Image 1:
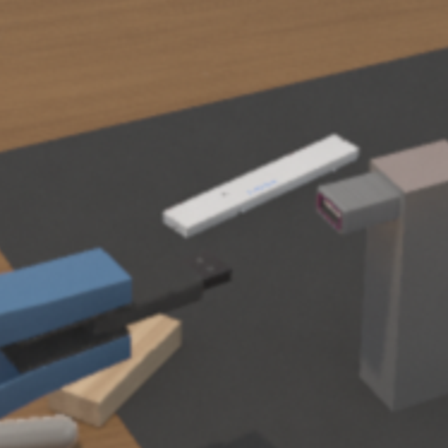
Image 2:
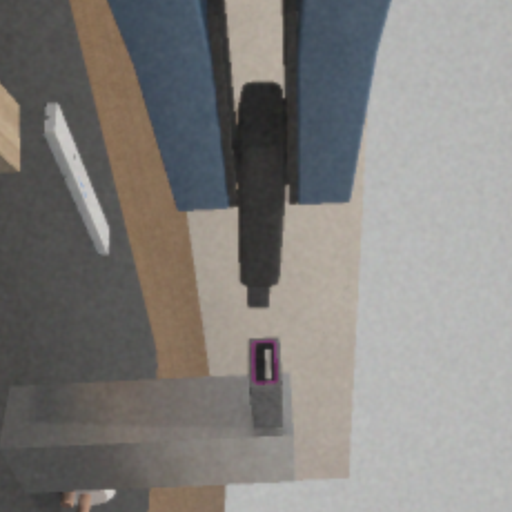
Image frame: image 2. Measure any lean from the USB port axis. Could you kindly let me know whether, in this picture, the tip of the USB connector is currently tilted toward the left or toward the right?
The tip is tilted toward the left.
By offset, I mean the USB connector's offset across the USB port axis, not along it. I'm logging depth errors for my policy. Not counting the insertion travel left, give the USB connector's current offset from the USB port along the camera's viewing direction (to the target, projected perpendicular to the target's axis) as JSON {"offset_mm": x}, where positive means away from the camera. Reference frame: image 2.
{"offset_mm": -12}
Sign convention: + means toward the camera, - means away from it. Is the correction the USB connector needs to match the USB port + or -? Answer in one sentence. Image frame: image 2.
The correction is -.
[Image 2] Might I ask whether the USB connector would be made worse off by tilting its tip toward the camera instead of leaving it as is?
No
